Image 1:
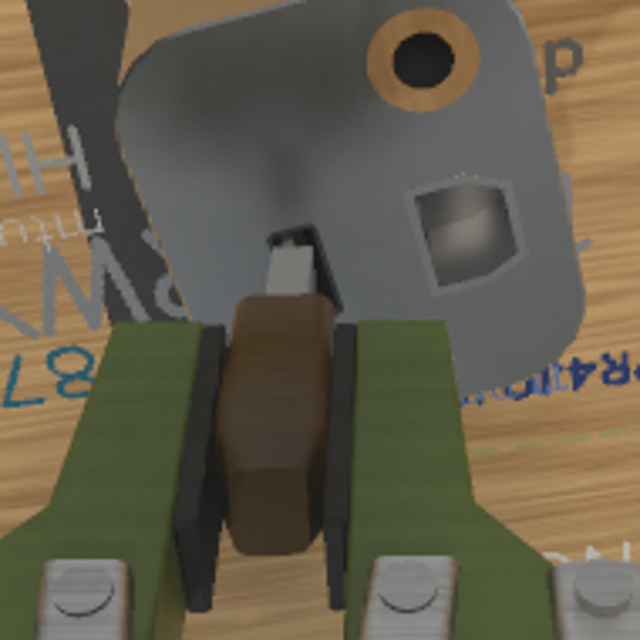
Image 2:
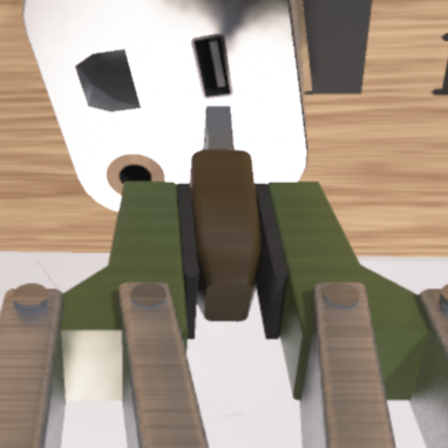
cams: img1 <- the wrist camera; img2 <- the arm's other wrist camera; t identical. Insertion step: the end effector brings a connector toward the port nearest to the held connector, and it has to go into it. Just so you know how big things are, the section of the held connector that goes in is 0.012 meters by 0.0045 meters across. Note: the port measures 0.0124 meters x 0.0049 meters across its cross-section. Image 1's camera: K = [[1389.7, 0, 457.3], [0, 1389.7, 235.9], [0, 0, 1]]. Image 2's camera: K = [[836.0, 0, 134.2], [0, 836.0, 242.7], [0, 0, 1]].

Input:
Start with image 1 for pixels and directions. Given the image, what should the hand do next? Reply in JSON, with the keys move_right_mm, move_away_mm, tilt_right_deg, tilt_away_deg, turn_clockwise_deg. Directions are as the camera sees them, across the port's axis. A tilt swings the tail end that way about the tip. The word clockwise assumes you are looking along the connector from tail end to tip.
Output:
{"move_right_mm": 1.4, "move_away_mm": 5.4, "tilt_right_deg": 5, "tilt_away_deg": 5, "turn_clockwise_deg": -13}
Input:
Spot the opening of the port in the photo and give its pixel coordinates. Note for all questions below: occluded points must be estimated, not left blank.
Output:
(305, 275)
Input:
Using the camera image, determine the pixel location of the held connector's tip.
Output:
(295, 293)
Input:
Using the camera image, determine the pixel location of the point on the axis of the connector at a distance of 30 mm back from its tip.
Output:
(276, 455)
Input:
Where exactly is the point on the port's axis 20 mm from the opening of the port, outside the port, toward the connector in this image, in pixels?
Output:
(313, 376)
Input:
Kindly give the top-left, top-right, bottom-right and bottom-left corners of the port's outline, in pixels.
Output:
(270, 238), (311, 227), (339, 310), (300, 320)
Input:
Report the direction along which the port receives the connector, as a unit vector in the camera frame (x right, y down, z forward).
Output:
[-0.13, -0.52, 0.84]
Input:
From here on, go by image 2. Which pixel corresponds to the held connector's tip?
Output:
(216, 130)
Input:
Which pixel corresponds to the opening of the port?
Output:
(212, 67)
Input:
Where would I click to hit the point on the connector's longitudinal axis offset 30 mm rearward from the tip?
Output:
(224, 259)
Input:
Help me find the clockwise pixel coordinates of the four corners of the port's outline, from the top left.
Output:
(193, 40), (220, 36), (231, 94), (205, 97)
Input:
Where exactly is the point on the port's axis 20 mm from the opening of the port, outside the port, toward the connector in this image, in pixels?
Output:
(207, 133)
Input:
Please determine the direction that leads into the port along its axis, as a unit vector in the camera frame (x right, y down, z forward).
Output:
[0.11, -0.69, 0.71]
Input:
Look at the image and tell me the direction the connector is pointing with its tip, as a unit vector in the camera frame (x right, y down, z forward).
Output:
[0.02, -0.76, 0.66]
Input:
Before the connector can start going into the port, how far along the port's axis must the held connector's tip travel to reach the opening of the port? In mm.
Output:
12 mm
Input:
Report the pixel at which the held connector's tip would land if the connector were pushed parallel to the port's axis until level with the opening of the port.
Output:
(218, 92)
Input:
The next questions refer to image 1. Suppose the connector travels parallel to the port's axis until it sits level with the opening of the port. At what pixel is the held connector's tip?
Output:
(291, 237)
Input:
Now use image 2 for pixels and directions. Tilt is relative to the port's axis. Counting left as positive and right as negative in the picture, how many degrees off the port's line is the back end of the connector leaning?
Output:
-5°
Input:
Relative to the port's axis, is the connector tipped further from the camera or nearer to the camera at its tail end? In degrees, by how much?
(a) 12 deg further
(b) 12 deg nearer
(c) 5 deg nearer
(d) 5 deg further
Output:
d
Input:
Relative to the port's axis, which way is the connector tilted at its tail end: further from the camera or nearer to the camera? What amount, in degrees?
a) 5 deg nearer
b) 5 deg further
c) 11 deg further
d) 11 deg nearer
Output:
b
